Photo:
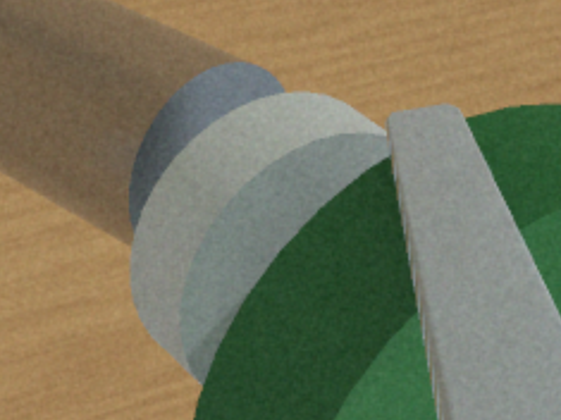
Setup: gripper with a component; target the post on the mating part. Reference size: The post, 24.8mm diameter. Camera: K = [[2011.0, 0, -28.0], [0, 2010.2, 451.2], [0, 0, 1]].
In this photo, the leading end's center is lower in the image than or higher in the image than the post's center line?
lower
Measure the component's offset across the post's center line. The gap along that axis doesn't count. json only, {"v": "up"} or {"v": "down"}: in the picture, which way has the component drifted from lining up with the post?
{"v": "down"}
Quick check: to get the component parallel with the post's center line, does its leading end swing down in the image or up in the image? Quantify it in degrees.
8° down
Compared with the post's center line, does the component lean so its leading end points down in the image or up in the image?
up
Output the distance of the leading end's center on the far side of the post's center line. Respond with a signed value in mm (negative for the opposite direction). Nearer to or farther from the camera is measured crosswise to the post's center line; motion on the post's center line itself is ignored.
-3.7
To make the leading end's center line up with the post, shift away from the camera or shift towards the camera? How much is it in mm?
3.7 mm away
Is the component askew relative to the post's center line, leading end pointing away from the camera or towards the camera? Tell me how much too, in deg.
7° away
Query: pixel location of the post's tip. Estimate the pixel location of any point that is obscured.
(213, 168)
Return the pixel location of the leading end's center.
(260, 231)
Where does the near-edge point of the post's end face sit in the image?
(146, 132)
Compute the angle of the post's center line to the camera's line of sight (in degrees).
48
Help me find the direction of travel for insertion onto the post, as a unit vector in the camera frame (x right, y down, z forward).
[-0.58, -0.43, 0.69]
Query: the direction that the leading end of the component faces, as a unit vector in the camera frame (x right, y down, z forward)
[-0.42, -0.52, 0.74]
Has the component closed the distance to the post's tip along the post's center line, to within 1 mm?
no
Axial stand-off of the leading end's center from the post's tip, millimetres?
13.7 mm
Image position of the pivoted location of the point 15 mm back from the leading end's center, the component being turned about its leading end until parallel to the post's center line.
(359, 284)
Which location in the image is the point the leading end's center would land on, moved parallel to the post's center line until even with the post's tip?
(177, 188)
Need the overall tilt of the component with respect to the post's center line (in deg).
11
